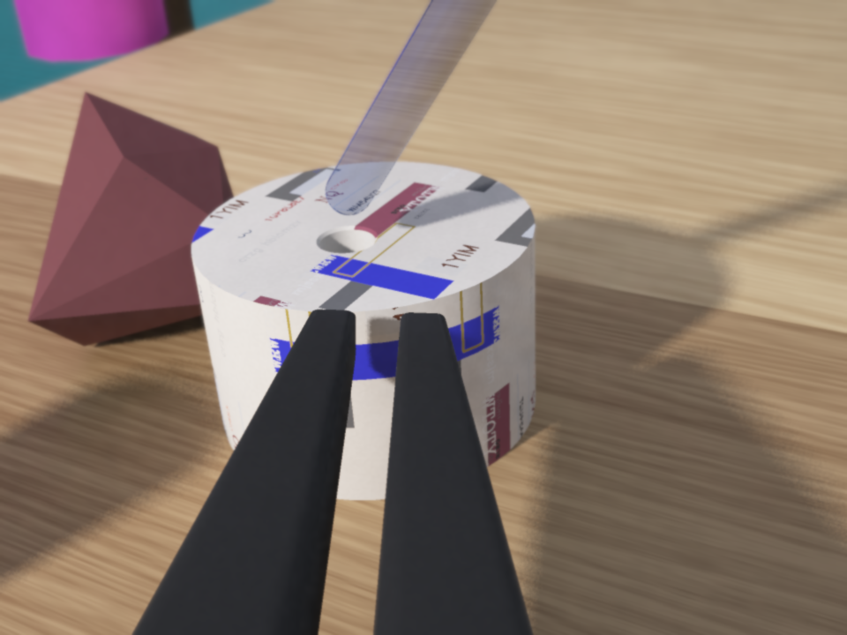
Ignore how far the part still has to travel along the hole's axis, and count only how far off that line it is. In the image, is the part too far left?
Yes
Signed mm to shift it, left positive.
-1 mm
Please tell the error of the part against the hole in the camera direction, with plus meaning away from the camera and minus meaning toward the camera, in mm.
-3 mm
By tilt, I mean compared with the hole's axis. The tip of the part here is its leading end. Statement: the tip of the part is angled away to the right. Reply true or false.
false
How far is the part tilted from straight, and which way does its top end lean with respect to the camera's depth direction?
20 degrees, top end toward the camera
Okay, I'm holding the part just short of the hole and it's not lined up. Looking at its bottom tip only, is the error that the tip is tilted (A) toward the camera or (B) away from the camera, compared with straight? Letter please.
B
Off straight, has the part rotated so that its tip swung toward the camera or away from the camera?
Away from the camera
